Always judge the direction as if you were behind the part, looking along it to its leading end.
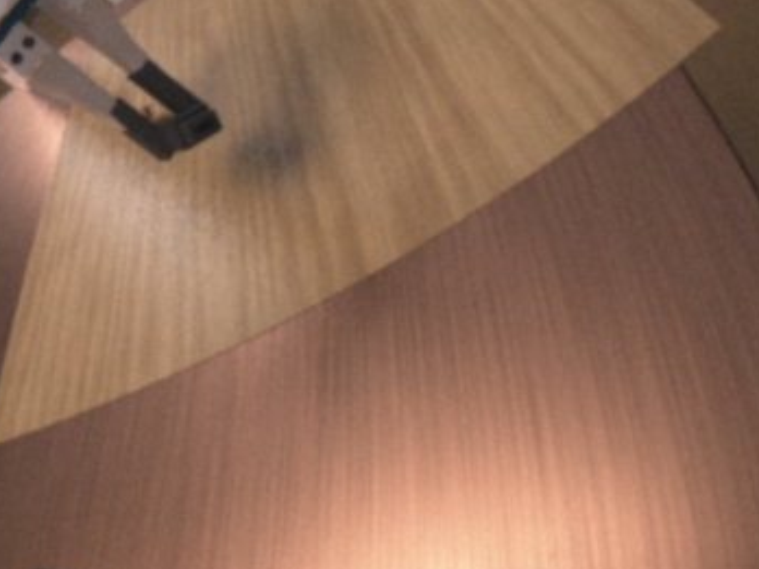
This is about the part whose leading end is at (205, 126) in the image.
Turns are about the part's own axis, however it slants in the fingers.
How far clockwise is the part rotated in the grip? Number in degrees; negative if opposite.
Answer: -27
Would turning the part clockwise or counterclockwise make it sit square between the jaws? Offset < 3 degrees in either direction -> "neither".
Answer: Clockwise
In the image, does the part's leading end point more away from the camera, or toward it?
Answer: Toward
